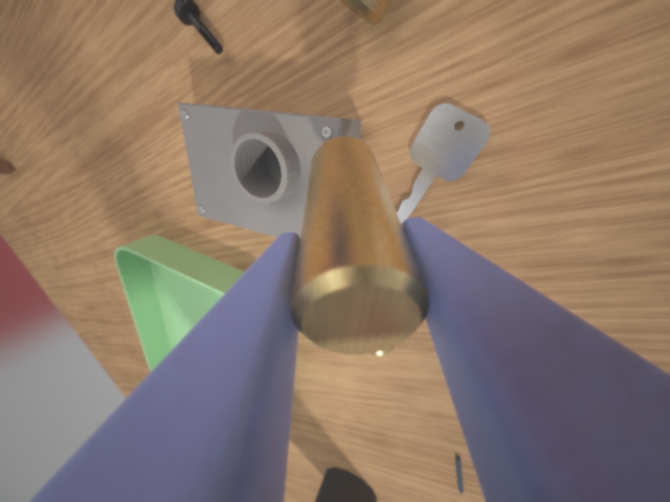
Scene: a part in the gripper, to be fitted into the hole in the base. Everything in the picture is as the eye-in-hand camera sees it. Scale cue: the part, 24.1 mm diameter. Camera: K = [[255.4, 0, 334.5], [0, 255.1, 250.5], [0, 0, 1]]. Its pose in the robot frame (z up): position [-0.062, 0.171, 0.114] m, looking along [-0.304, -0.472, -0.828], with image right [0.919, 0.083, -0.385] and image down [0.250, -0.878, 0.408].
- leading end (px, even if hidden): (343, 169)
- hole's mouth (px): (257, 169)
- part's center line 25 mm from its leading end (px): (347, 203)
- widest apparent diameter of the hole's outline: 61 px
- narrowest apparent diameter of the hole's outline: 44 px
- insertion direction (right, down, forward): [0.38, -0.41, 0.83]
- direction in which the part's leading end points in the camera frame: [-0.02, -0.65, 0.76]
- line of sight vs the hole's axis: 39.7°
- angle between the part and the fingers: 0.0°
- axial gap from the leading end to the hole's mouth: 6 mm
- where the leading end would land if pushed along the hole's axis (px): (348, 166)
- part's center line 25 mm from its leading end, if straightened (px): (312, 181)
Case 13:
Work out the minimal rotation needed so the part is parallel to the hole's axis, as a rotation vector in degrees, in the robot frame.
[-12, -25, 0]
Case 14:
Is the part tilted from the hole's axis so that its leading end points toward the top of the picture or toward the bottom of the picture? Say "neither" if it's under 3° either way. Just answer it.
up
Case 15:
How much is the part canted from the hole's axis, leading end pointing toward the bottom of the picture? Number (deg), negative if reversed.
-19.9
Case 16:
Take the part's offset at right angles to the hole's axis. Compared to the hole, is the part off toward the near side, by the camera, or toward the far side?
Toward the near side, 43 mm.
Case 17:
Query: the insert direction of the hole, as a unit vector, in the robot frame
[0.00, 0.00, -1.00]
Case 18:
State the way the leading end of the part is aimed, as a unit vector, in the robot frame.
[-0.41, 0.20, -0.89]
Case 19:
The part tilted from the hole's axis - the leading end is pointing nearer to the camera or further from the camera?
further
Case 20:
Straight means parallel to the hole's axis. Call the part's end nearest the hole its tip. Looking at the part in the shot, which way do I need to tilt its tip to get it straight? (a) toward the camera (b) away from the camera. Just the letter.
a
